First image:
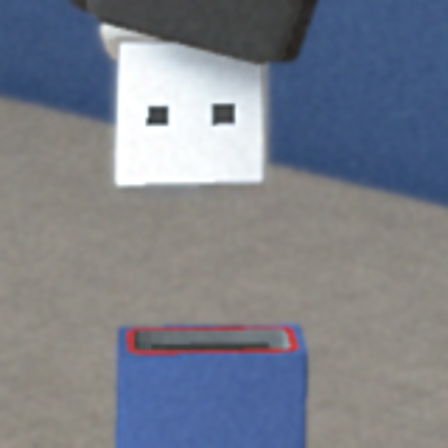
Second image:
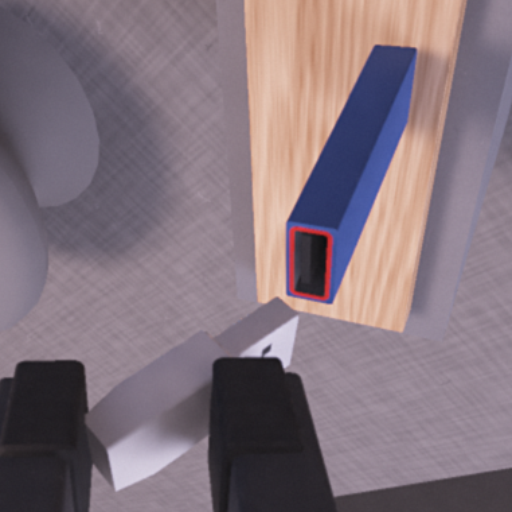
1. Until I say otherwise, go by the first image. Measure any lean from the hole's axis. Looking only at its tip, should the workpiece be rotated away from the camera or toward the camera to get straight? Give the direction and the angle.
Away from the camera, 29°
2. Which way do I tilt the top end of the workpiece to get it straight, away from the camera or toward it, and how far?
Toward the camera, 29 degrees
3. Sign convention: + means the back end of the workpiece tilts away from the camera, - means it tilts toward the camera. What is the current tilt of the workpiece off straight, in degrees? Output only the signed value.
+29
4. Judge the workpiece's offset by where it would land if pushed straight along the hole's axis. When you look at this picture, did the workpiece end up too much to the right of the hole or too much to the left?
left
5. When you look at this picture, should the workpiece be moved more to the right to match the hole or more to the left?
right
